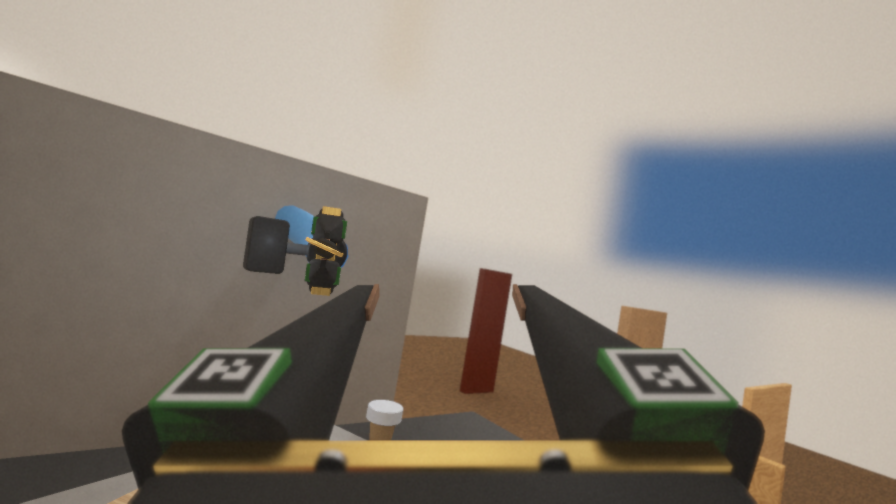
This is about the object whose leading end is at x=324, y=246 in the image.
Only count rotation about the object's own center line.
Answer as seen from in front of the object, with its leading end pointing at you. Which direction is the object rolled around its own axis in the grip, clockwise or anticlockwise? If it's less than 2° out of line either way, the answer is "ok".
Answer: clockwise
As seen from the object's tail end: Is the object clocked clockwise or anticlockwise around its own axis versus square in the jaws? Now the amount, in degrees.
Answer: anticlockwise, 18°
